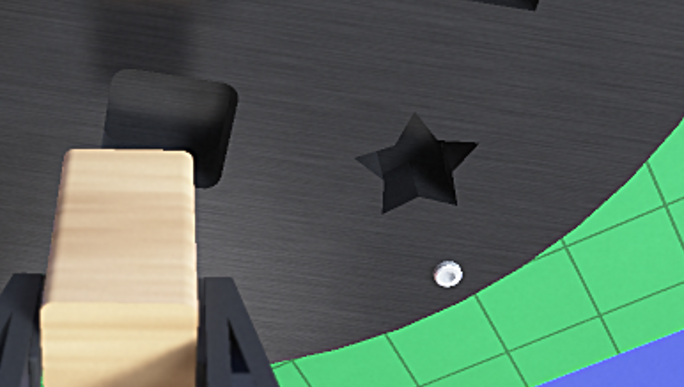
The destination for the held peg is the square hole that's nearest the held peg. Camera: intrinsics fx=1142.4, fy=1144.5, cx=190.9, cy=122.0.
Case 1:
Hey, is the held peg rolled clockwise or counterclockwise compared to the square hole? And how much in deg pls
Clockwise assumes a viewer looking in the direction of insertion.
counterclockwise, 8 degrees

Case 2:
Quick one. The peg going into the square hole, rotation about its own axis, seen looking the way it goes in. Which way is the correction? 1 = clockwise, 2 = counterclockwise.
1

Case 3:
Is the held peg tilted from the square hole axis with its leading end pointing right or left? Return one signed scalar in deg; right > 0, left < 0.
-1

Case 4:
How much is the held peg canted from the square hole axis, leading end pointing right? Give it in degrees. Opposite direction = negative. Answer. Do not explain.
-1

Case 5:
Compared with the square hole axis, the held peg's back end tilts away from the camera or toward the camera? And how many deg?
0 degrees

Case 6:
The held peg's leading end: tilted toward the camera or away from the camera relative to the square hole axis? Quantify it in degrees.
0 degrees

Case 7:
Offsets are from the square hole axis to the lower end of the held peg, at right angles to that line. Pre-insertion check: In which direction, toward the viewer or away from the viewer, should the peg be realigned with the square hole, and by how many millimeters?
Away from the viewer, 3 mm

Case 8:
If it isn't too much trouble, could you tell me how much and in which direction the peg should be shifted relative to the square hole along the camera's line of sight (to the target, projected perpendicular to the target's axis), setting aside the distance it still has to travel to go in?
3 mm away from the camera

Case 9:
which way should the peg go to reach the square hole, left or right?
right

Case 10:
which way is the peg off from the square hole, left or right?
left

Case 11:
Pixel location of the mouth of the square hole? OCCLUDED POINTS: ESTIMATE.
x=167, y=130

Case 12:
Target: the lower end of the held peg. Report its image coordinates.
x=128, y=203

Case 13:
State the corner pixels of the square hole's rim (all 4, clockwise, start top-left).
x=113, y=66, x=241, y=85, x=218, y=191, x=96, y=173

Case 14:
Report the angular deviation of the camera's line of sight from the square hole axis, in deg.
31 degrees

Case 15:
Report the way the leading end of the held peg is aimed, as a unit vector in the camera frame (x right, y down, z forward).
[-0.02, -0.51, 0.86]

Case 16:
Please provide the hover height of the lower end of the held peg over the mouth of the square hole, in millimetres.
26 mm

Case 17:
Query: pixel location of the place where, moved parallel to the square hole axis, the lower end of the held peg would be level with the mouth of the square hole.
x=135, y=115

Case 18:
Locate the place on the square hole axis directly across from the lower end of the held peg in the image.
x=164, y=220
